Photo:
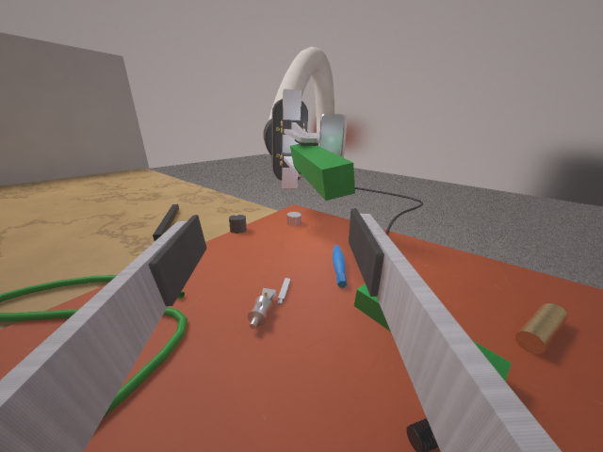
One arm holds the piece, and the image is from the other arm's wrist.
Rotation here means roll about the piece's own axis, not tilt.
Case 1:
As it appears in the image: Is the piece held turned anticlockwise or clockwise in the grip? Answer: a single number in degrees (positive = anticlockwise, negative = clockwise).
+13
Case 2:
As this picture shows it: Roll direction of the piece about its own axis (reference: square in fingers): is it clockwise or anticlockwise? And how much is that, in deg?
anticlockwise, 13 degrees
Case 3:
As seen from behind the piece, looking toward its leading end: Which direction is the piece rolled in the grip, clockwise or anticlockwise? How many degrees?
clockwise, 13 degrees
